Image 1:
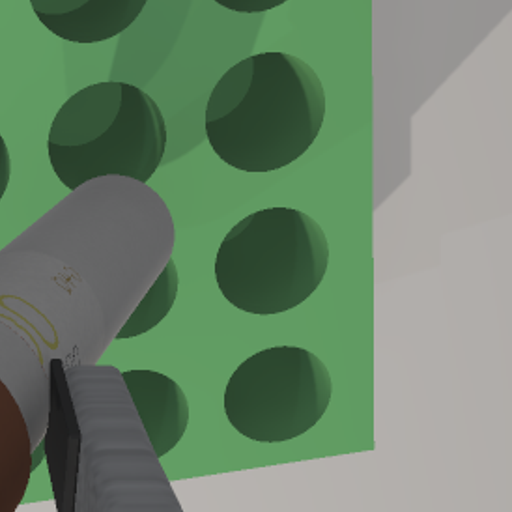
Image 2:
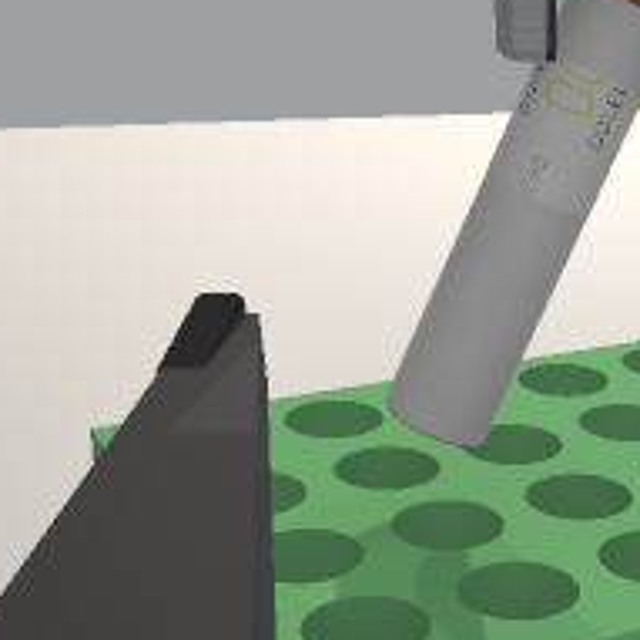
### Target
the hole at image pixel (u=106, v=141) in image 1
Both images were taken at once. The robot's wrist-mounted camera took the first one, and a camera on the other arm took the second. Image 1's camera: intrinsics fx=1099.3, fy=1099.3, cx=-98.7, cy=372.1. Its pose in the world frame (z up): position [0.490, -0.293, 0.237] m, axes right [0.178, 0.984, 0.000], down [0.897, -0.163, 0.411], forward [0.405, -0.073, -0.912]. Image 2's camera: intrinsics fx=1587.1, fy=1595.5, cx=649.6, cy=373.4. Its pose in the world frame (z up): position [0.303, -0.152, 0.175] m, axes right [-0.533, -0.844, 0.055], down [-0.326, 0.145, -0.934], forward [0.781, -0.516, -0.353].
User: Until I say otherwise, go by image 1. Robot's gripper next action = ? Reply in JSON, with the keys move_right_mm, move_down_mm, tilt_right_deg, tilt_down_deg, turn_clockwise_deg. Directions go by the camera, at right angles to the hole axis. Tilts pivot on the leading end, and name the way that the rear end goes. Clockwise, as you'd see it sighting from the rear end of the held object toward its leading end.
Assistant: {"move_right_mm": 0.1, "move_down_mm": -11.9, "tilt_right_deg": 24, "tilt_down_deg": 1, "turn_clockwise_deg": 0}
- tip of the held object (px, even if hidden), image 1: (115, 232)
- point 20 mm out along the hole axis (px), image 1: (128, 169)
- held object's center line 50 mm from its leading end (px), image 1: (22, 332)
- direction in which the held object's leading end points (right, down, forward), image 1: [0.40, -0.36, 0.84]
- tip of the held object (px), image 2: (432, 424)
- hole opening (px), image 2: (448, 524)
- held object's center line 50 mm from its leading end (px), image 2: (545, 176)
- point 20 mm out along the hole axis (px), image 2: (449, 421)
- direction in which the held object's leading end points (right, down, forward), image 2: [-0.43, 0.88, 0.19]
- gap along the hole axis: 15 mm
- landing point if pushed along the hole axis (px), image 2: (432, 496)
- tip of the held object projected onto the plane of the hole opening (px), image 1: (100, 208)
